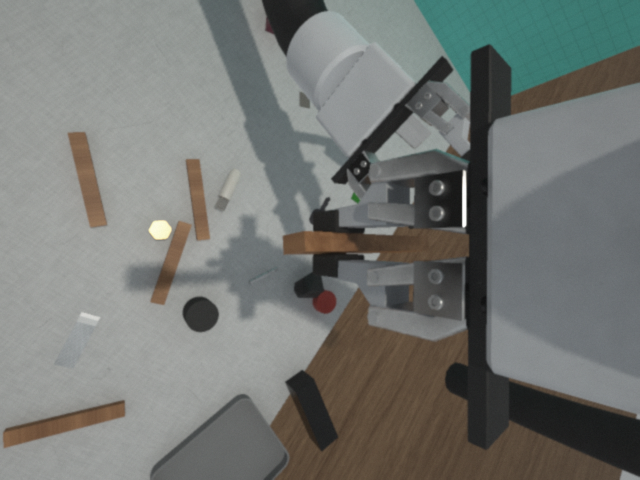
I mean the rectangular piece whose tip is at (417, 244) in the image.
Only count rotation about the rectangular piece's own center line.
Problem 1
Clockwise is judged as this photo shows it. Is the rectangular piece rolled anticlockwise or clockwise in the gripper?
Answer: anticlockwise
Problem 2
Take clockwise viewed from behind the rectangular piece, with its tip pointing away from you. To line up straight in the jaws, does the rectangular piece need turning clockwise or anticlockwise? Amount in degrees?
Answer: clockwise, 7 degrees
